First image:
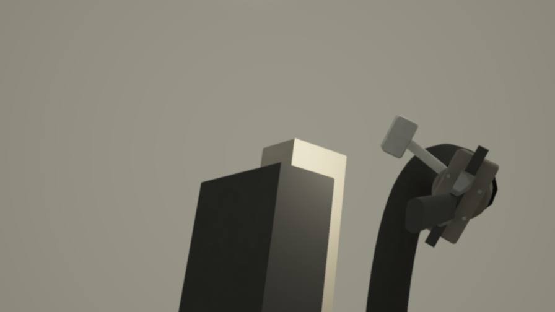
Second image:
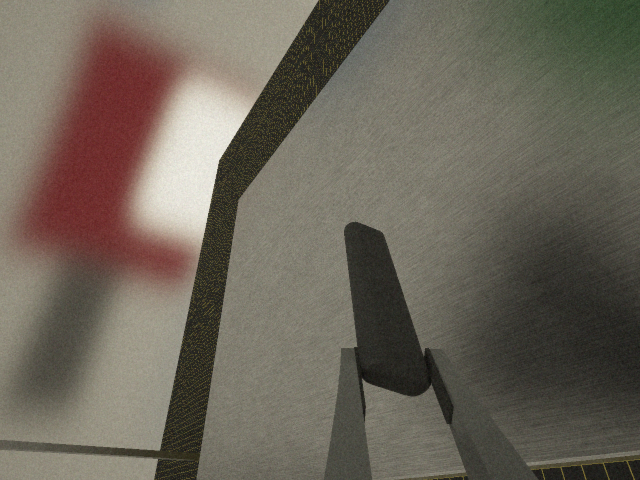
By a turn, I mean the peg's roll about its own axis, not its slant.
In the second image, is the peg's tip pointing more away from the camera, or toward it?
Away
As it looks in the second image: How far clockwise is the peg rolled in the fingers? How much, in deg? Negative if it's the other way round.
23
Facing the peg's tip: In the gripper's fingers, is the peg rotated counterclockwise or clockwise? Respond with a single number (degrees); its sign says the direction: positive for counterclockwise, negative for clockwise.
23
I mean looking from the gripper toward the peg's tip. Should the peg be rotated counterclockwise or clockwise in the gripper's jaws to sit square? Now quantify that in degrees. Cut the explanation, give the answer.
23° counterclockwise
